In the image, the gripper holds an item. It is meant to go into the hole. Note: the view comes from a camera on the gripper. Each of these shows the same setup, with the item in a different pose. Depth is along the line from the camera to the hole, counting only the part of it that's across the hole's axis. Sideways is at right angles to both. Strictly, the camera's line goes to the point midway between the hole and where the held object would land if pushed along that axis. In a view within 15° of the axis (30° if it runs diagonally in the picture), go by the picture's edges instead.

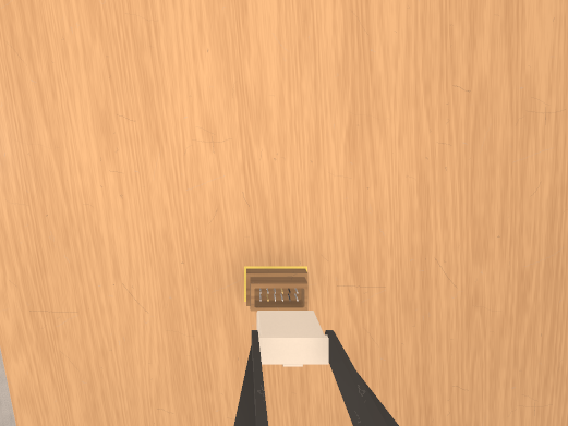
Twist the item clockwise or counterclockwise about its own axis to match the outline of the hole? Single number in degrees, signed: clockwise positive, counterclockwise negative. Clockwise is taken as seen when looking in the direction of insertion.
0
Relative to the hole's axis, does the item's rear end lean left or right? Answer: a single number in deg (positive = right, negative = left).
0
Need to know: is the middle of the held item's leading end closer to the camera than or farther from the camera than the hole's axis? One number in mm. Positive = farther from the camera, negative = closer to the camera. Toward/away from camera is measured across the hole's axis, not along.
0
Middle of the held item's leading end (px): (285, 321)
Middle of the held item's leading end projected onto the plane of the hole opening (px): (279, 297)

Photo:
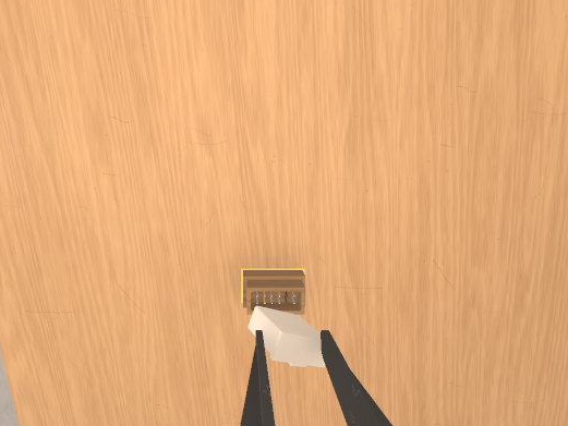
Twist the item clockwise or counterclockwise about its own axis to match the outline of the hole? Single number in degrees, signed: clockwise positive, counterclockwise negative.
-24
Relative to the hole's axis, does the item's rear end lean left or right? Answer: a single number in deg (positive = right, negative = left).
+26
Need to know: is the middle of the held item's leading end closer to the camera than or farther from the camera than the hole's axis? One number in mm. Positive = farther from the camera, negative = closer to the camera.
-4
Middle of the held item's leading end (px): (274, 321)
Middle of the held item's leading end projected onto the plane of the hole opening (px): (269, 295)

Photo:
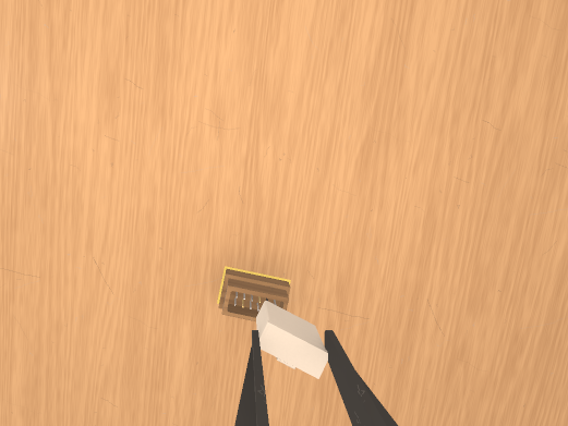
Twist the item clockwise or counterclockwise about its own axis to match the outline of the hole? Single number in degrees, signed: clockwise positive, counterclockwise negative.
-15
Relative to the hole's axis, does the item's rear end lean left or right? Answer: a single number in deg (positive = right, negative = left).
0
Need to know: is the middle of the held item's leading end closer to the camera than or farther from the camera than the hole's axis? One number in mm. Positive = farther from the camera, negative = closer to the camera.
+6
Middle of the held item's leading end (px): (285, 322)
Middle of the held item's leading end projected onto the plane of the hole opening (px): (283, 312)

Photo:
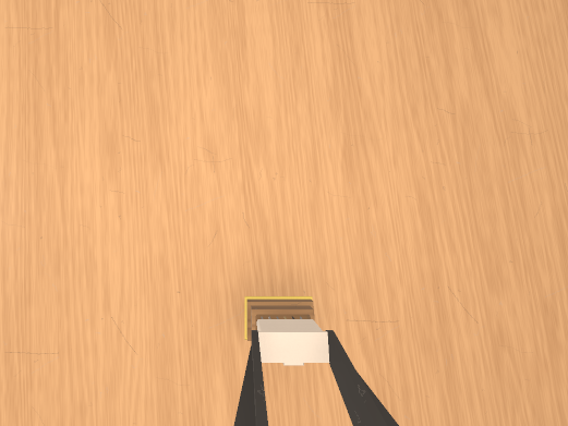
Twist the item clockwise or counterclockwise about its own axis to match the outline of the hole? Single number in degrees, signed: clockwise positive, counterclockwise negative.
0
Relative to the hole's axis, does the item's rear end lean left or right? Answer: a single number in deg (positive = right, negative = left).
0
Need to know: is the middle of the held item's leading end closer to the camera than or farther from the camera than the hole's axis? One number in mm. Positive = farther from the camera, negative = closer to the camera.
0
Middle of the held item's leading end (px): (285, 331)
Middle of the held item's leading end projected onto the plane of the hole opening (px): (283, 326)

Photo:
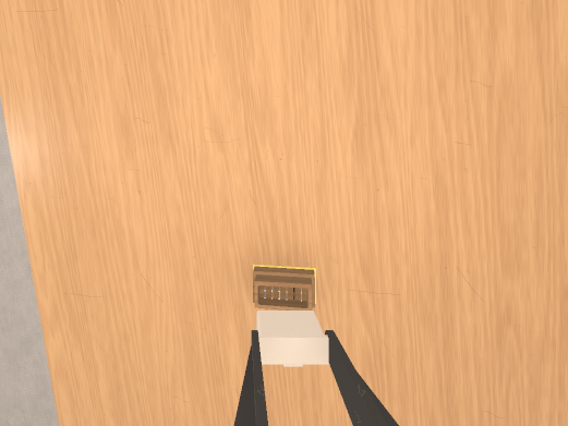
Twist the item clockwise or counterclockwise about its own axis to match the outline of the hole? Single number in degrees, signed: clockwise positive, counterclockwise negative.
0
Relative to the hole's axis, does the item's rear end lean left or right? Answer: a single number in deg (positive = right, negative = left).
+10
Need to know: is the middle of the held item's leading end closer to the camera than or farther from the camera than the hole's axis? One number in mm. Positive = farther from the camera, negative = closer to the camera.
+1
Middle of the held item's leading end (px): (285, 321)
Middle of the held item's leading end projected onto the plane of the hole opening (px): (286, 298)
